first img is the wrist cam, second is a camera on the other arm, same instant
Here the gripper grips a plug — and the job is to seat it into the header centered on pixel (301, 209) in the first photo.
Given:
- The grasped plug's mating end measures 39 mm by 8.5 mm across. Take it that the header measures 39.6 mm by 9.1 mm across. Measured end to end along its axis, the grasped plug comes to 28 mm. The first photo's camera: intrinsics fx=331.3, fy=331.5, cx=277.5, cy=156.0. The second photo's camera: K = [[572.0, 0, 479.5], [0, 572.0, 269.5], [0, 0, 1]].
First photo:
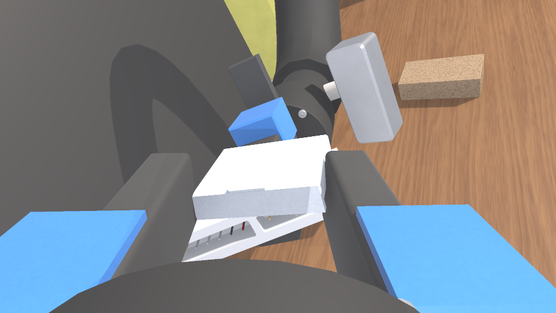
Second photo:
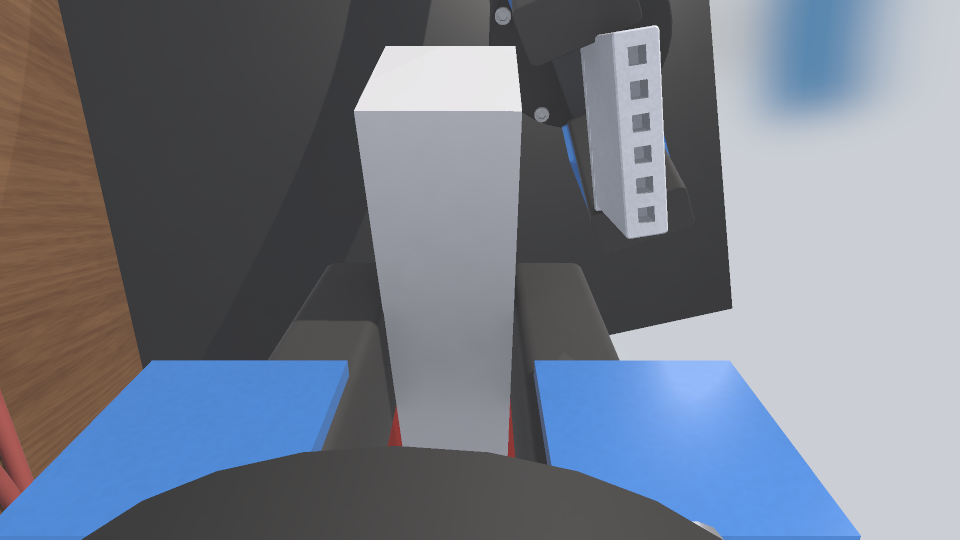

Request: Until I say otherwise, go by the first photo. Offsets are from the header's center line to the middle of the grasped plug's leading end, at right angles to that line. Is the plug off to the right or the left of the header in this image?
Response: The left

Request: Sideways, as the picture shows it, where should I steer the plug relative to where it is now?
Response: Further right

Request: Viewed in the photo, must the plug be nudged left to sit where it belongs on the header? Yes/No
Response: No

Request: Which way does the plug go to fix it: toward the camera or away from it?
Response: Away from the camera, 34 mm.

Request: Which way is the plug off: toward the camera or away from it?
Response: Toward the camera, 34 mm.

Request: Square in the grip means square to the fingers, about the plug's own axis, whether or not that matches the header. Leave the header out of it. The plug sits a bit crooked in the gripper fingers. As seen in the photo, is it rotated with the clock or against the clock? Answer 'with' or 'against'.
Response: against

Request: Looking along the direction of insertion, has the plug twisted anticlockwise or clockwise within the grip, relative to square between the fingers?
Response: anticlockwise

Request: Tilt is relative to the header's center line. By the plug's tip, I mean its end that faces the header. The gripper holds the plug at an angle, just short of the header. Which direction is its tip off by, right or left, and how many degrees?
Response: Right, 16 degrees

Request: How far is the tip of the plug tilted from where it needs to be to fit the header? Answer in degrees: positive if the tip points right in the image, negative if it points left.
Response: +16°

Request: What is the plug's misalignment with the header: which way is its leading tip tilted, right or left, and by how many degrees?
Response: Right, 16 degrees

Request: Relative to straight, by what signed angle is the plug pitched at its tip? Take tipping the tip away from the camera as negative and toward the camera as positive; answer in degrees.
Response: +8°

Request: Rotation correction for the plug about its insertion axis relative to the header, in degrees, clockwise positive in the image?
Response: -9
